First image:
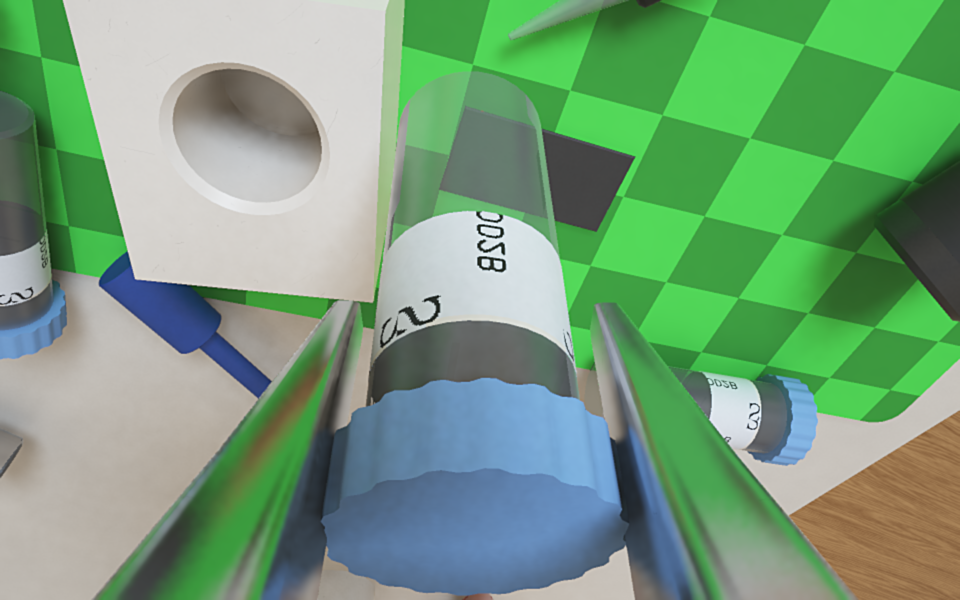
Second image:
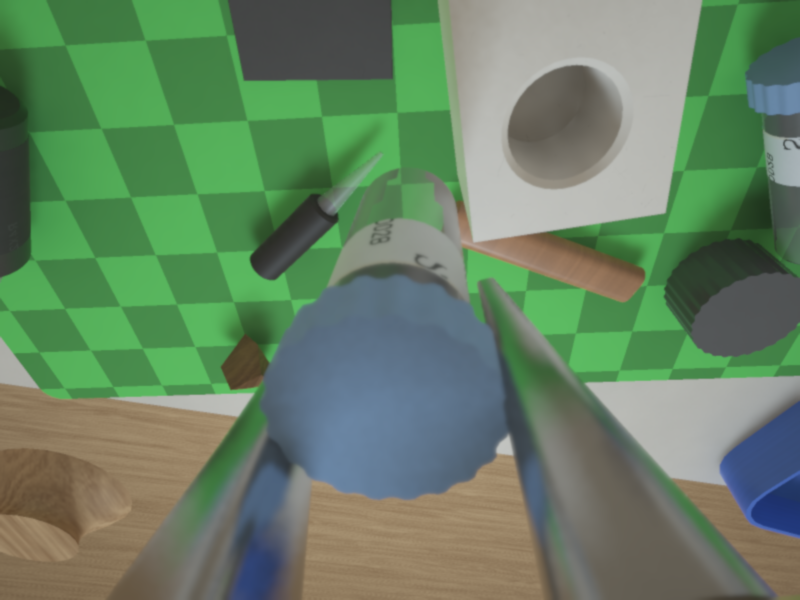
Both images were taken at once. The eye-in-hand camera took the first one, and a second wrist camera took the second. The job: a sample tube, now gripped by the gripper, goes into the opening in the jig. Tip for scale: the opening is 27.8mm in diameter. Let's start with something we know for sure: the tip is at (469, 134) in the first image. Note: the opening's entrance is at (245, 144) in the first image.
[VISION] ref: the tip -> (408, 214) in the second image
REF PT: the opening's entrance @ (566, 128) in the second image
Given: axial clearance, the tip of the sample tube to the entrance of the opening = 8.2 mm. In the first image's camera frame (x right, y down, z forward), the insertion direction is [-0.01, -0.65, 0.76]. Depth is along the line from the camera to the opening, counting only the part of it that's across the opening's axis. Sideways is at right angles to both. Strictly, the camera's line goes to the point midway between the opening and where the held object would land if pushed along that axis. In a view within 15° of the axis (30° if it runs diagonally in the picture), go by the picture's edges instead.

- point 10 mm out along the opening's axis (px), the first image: (231, 171)
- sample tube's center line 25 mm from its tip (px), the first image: (471, 230)
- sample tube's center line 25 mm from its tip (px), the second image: (403, 256)
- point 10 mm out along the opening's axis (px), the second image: (578, 142)
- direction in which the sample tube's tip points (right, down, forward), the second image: [0.06, -0.51, 0.86]
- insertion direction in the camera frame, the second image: [0.01, -0.60, 0.80]
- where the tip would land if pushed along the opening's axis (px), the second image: (407, 200)
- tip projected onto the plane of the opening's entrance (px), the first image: (470, 113)

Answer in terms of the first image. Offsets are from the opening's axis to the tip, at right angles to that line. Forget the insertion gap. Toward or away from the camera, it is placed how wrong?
Too much toward the camera

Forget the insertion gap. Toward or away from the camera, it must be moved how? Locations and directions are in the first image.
Away from the camera

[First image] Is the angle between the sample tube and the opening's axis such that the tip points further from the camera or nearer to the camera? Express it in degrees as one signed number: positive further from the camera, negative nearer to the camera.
-6

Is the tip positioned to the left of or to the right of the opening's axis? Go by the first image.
right

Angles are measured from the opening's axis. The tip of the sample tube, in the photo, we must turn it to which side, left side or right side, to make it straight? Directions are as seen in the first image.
right

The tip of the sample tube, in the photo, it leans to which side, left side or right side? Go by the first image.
left

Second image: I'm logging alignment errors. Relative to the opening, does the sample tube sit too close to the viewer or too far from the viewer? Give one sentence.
It sits too far from the viewer.
